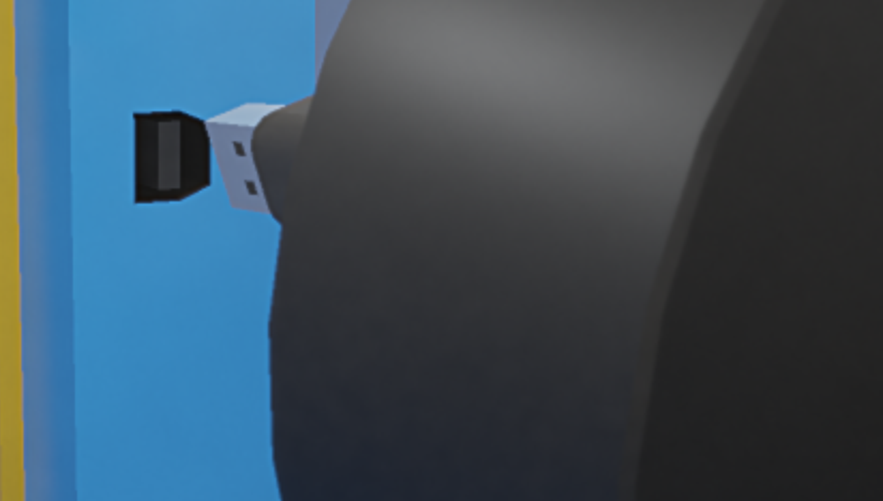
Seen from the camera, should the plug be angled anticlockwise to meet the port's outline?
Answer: No
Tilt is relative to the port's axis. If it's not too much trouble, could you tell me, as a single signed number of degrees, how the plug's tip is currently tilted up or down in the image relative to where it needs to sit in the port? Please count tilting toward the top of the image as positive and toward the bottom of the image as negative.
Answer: -3°
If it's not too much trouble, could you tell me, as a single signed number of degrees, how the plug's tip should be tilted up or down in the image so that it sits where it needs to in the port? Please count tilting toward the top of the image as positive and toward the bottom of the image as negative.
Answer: +3°
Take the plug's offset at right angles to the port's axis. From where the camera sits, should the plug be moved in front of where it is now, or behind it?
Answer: behind
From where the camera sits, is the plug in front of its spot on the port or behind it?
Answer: in front
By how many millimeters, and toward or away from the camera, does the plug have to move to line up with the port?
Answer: 2.1 mm away from the camera.
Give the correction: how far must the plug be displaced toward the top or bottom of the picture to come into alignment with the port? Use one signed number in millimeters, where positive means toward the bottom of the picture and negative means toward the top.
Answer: +2.5 mm
